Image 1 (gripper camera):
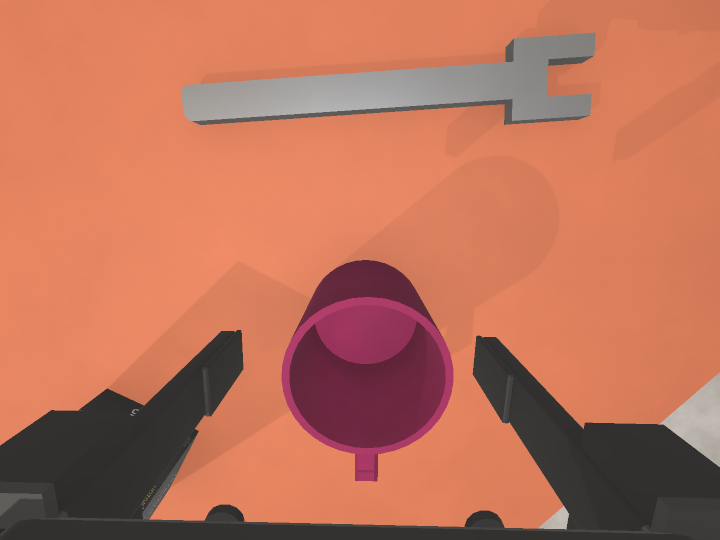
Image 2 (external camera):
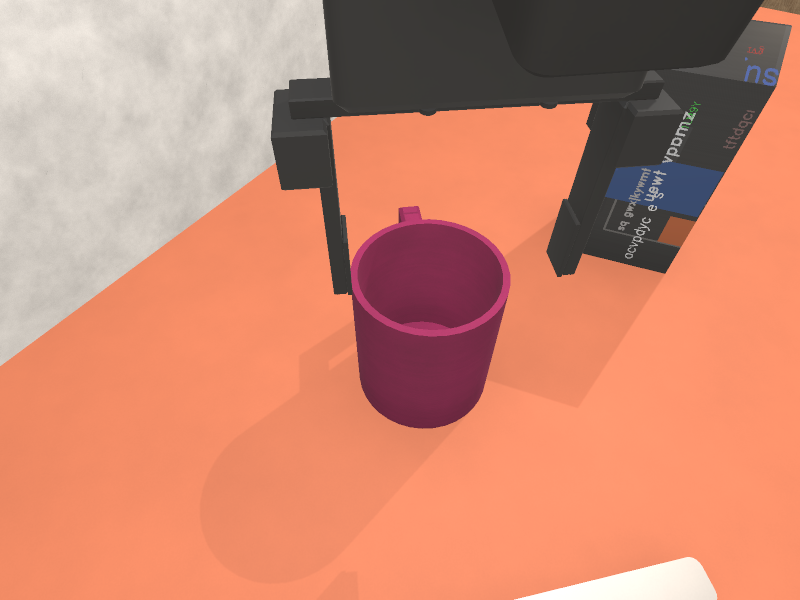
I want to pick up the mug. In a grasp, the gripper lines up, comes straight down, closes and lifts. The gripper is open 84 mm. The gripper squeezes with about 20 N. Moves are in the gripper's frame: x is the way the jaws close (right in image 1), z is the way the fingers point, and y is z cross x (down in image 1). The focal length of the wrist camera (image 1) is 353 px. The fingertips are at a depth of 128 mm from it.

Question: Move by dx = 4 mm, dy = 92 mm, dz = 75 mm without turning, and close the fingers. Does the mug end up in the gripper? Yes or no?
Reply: Yes
